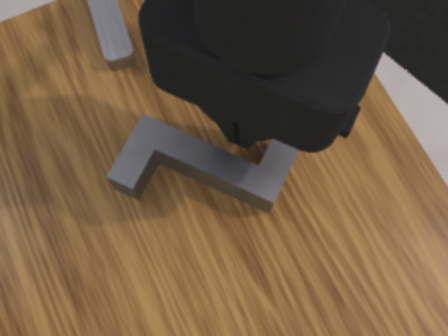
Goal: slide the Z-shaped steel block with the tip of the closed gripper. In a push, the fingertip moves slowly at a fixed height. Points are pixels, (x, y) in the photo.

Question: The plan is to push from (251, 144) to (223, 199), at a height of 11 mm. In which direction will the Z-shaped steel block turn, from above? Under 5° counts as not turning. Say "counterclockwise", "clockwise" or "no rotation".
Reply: clockwise
